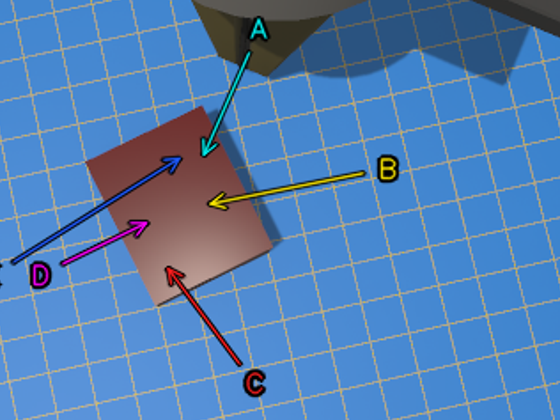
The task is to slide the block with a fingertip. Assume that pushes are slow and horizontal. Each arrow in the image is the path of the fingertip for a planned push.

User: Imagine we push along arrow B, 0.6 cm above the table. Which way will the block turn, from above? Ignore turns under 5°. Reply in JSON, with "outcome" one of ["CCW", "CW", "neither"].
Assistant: {"outcome": "neither"}
